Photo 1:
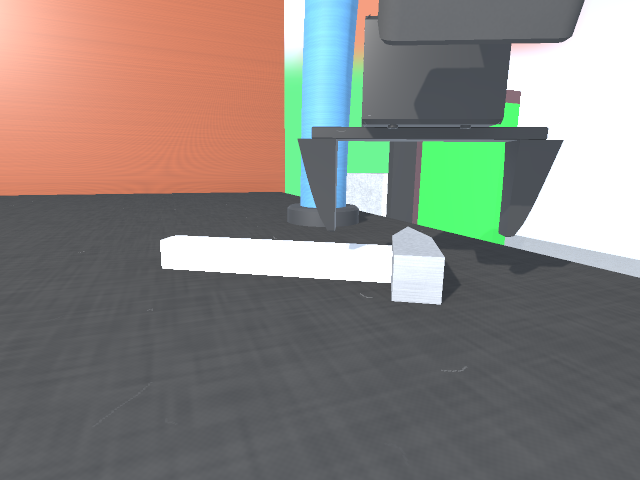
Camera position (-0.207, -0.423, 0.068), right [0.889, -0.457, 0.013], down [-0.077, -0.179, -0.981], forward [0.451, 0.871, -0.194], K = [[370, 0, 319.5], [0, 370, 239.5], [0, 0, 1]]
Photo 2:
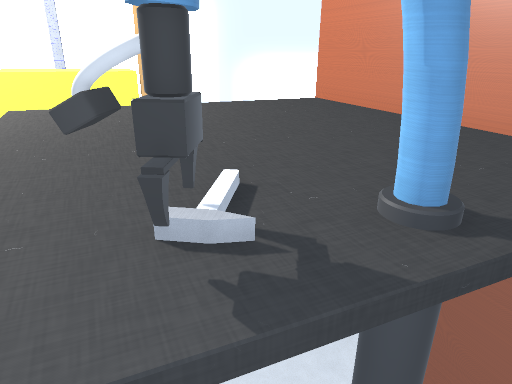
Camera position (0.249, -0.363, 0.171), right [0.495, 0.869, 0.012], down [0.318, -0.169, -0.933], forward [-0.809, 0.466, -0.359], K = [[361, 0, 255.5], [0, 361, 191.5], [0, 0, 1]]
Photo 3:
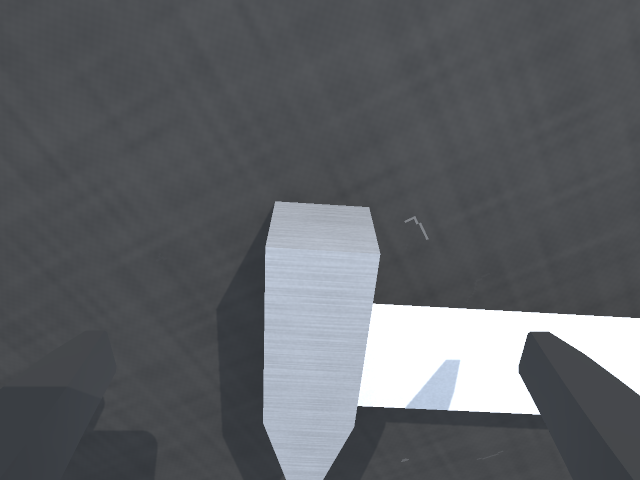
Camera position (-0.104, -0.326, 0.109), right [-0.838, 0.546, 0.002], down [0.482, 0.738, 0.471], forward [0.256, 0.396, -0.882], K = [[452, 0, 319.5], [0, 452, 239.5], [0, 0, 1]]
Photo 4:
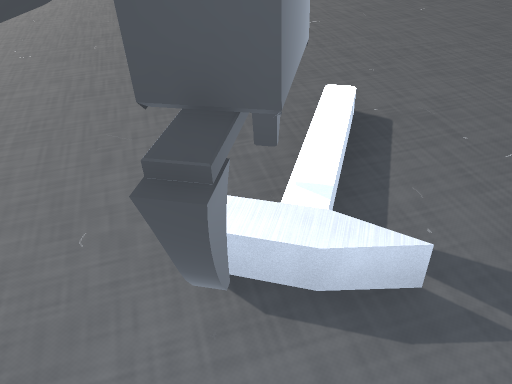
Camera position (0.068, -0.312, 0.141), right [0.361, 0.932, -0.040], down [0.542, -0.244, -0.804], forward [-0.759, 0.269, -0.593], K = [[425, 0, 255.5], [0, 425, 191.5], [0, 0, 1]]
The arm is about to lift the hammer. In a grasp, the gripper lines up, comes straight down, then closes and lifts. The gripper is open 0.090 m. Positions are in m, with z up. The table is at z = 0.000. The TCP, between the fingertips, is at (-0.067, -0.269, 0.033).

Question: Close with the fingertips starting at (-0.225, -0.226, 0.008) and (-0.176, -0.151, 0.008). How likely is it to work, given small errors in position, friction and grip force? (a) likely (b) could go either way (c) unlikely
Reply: c
